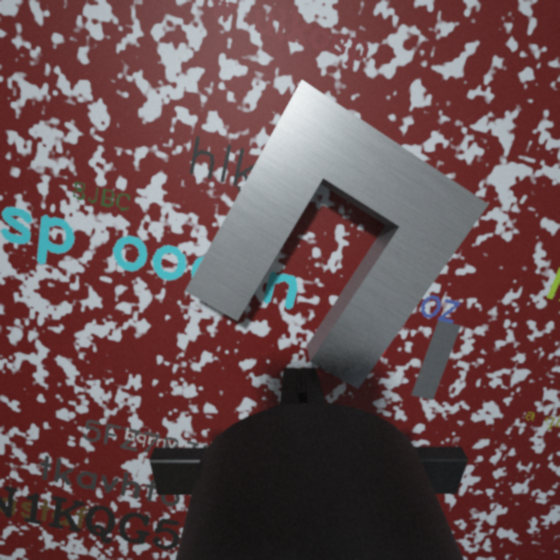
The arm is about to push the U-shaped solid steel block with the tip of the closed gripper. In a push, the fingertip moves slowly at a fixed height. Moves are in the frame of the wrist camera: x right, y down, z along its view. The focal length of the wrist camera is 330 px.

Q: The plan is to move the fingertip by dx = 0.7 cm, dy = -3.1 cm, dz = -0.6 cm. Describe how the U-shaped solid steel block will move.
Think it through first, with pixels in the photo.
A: The push goes from (299, 375) to (314, 317).
In the photo, it goes mostly up.
The center of mass is at (336, 235).
The push's line passes through the center of mass.
Pushing up, through the center of mass, slides it with almost no turn.
Answer: It slides along with almost no turn.
